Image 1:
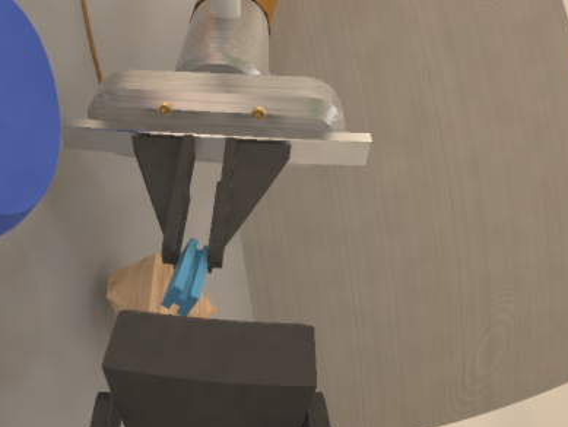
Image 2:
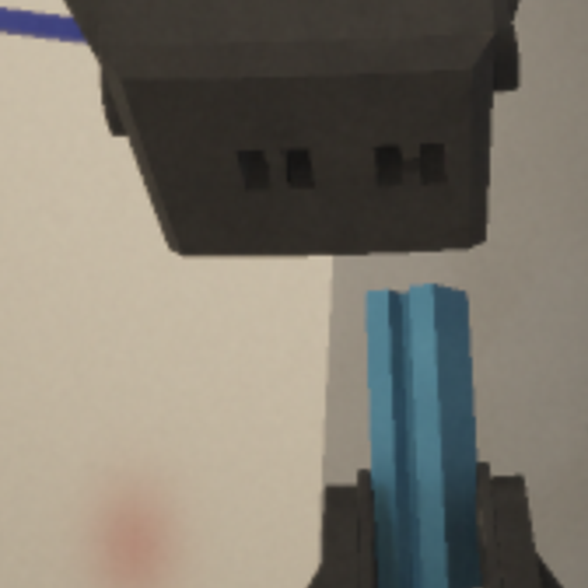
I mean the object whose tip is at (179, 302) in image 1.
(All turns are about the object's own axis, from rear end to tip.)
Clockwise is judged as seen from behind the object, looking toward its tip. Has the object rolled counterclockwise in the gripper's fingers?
Yes
